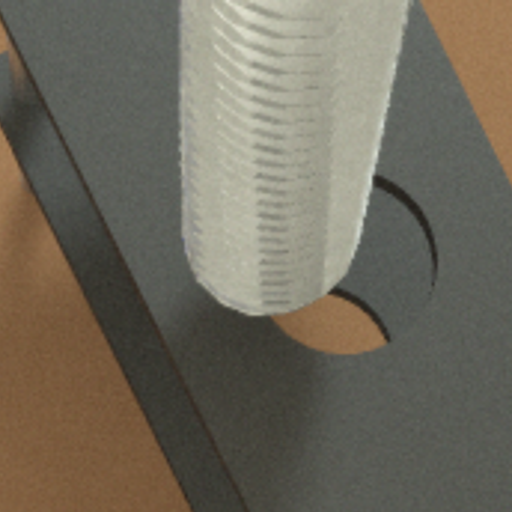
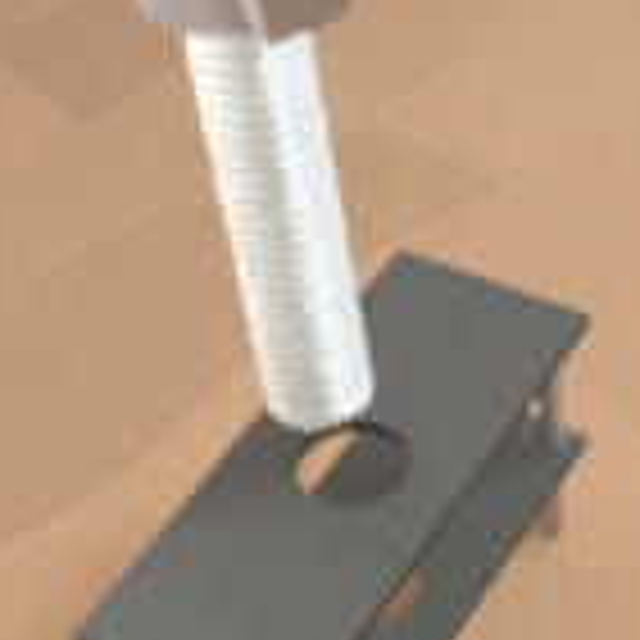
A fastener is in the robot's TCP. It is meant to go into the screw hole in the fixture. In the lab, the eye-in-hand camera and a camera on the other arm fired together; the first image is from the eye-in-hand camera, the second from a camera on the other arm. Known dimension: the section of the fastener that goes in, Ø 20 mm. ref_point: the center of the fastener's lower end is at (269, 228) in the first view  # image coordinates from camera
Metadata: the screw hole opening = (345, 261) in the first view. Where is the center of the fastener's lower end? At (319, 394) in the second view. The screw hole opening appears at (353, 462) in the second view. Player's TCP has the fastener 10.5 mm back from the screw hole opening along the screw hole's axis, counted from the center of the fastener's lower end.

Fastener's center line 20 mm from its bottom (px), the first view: (277, 156)
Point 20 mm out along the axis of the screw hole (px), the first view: (366, 187)
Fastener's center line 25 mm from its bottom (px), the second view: (299, 293)
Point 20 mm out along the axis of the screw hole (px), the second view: (345, 386)
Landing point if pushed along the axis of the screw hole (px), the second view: (324, 433)
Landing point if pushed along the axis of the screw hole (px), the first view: (262, 265)

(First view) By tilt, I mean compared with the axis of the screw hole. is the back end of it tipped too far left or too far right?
left

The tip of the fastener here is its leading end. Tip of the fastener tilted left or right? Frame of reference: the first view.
Right

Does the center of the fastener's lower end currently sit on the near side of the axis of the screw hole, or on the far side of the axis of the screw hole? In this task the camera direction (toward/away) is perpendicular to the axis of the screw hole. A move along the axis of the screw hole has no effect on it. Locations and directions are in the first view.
Near side

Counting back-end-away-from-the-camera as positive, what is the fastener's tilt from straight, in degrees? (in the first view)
-3.1 degrees

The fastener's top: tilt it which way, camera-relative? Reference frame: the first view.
Away from the camera.

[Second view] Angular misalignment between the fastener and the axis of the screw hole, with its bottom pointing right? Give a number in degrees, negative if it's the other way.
+3.4

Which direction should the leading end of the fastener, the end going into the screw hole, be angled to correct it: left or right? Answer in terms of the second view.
left
